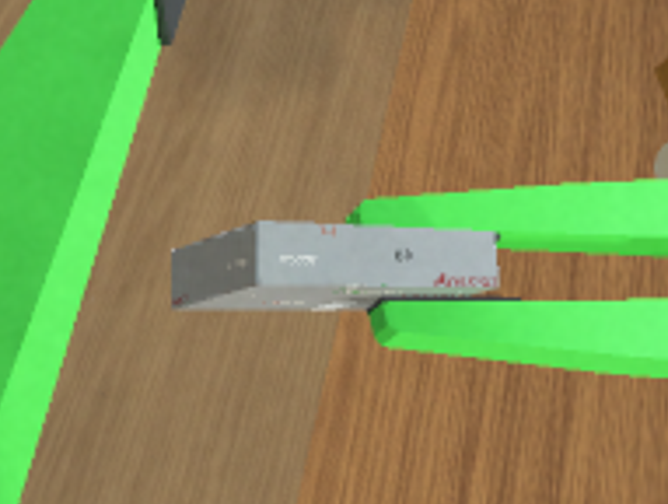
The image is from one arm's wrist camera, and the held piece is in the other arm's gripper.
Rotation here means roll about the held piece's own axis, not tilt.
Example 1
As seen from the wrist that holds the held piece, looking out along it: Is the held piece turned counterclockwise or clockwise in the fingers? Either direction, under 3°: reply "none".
counterclockwise

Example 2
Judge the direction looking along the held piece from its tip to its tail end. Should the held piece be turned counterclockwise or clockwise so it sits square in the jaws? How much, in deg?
counterclockwise, 18°

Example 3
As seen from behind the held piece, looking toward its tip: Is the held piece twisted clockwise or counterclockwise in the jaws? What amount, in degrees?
counterclockwise, 18°
